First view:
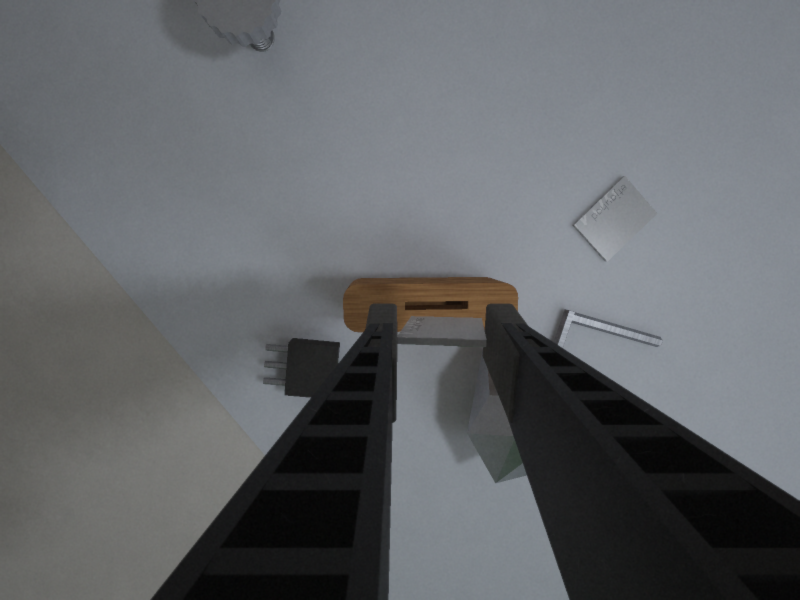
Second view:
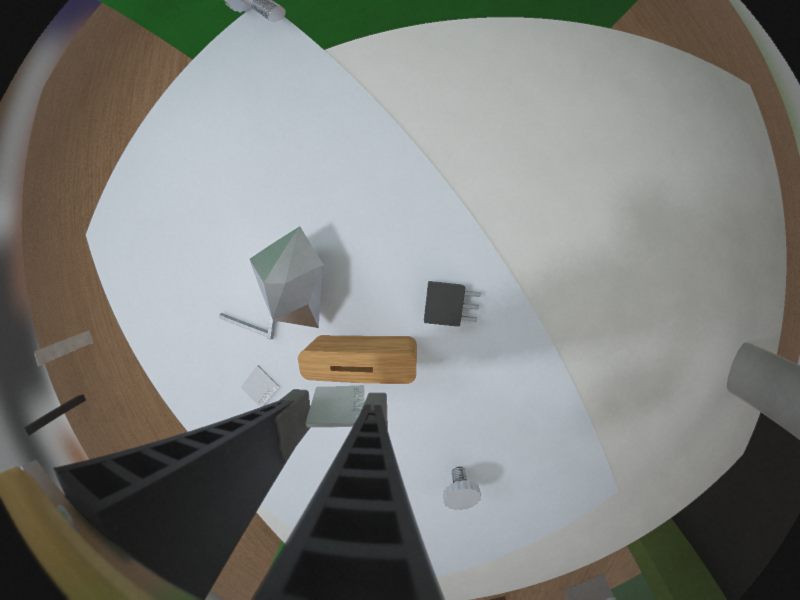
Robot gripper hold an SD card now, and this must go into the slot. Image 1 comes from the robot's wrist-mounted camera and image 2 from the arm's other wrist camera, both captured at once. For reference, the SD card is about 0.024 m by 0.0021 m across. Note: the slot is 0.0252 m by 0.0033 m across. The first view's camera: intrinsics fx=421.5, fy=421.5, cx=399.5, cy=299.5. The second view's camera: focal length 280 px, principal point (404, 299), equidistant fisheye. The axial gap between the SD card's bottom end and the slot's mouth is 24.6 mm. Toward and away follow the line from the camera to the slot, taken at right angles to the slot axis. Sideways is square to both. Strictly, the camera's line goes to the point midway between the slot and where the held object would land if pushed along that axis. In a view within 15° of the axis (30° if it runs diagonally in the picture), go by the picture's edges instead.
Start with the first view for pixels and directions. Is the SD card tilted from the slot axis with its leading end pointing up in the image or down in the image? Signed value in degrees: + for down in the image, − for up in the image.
0

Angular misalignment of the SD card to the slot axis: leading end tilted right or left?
right

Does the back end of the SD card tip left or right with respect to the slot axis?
left

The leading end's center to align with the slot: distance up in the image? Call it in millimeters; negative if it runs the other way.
1.3

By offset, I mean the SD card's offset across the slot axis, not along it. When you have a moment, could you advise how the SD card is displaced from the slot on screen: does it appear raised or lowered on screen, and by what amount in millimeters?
Lowered, 1.3 mm
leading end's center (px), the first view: (446, 319)
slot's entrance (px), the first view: (436, 305)
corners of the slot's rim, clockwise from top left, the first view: (405, 301), (467, 301), (467, 309), (405, 310)
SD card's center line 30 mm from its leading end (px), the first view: (441, 340)
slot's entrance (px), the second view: (351, 369)
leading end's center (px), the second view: (340, 387)
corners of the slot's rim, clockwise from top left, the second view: (330, 365), (372, 367), (373, 372), (330, 371)
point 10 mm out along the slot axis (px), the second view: (347, 377)
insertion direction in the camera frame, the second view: [0.05, -0.19, 0.98]
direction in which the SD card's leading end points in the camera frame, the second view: [-0.15, -0.18, 0.97]
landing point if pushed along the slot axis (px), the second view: (351, 367)
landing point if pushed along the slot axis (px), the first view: (436, 308)
